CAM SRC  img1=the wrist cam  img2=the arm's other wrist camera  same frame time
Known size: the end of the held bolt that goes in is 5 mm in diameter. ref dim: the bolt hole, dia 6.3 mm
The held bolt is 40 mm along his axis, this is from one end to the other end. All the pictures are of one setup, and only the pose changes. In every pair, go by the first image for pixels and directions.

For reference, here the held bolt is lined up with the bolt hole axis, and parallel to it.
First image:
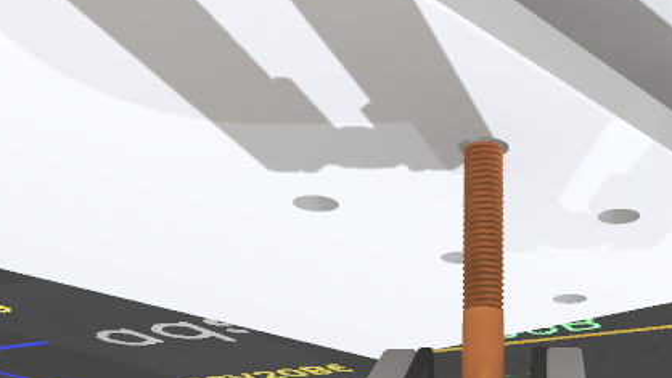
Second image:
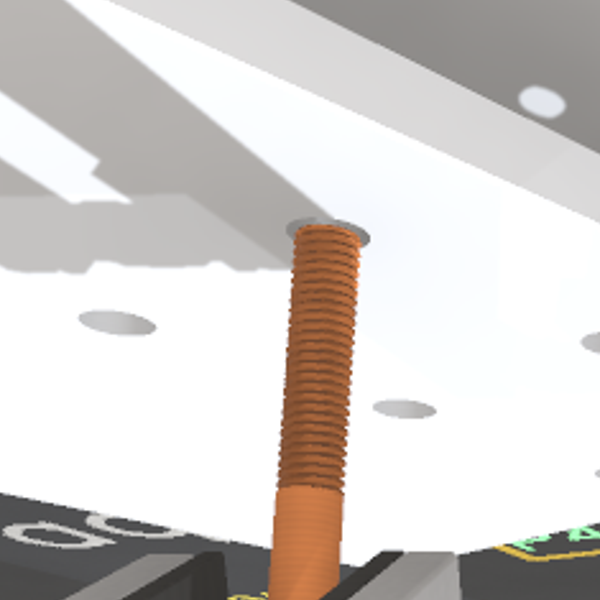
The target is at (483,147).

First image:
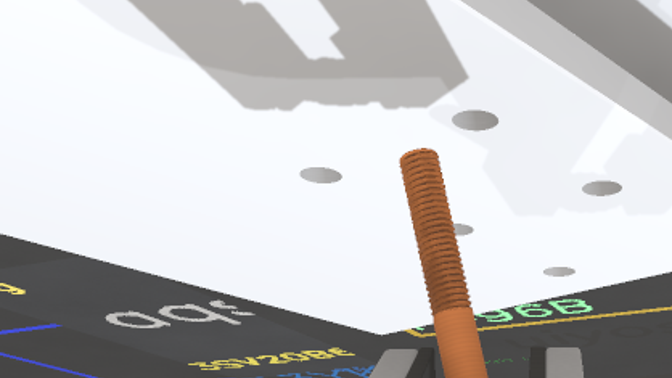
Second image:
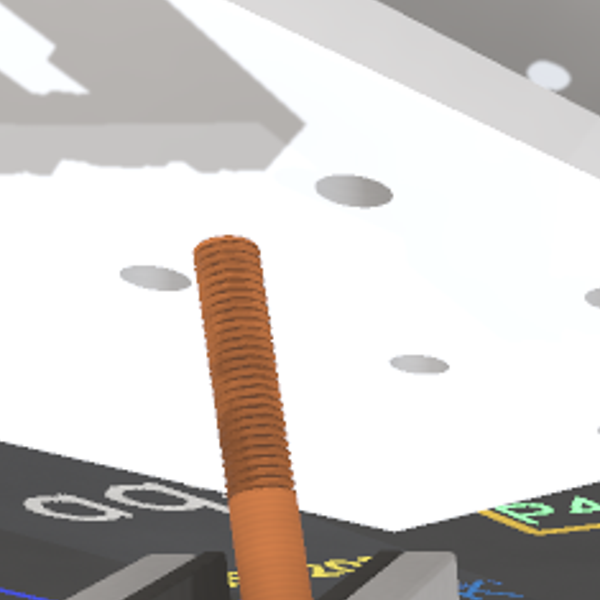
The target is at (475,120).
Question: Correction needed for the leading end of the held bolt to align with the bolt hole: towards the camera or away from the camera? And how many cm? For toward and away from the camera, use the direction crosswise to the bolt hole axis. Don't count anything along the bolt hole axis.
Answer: away, 0.9 cm
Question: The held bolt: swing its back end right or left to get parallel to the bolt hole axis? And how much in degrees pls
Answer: left, 12 degrees
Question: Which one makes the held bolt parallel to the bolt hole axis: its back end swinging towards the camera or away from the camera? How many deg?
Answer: away, 2 degrees
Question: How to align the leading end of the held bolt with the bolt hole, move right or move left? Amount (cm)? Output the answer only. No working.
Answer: right, 0.7 cm
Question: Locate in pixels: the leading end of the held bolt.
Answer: (418,157)
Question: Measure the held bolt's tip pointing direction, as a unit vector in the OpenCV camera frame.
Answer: [-0.23, -0.94, 0.24]
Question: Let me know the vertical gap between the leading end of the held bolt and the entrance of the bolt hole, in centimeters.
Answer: 0.9 cm

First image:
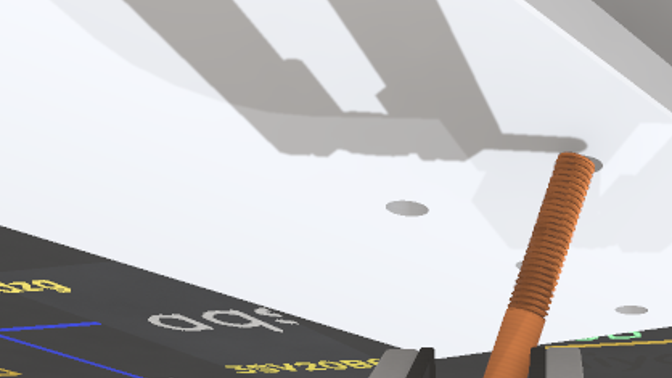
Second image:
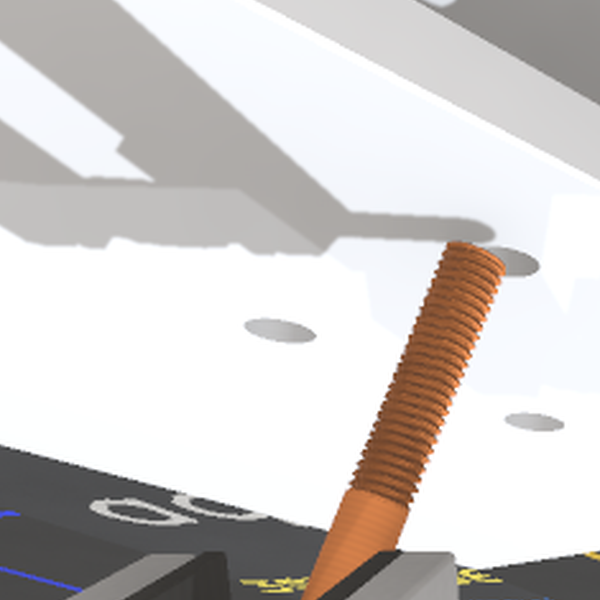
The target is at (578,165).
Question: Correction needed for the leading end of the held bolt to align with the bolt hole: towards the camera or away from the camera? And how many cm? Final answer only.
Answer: away, 0.6 cm
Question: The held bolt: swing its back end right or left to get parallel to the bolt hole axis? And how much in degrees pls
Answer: right, 15 degrees
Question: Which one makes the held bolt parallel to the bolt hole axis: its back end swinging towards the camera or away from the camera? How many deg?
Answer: away, 1 degree
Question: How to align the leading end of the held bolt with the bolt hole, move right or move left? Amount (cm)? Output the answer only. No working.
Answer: 0.0 cm
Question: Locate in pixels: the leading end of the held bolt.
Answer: (576,161)
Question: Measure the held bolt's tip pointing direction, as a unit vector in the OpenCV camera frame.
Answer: [0.30, -0.93, 0.23]
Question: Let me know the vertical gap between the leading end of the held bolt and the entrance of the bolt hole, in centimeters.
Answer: 0.2 cm
